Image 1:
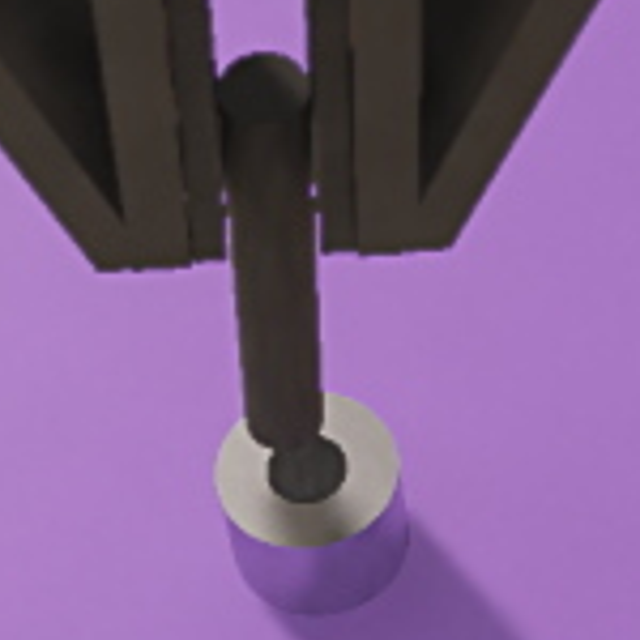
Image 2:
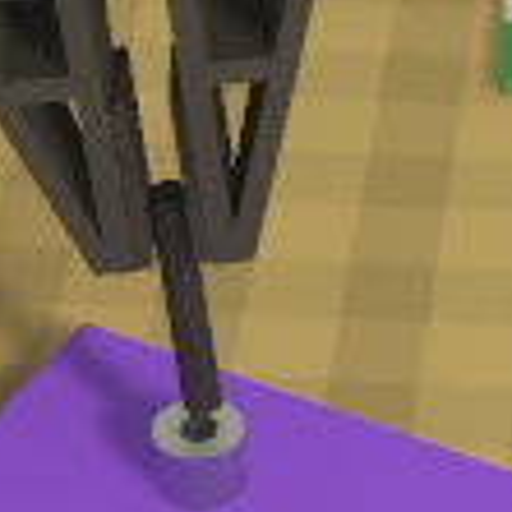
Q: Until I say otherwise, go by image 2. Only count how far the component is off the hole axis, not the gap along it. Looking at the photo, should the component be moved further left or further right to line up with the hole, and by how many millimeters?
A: Further left, 0.7 mm

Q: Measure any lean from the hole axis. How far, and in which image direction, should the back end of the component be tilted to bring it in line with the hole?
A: 4° to the right

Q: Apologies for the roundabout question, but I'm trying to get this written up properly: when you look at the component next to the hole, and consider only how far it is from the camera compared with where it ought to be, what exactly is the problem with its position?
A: It's too close to the camera
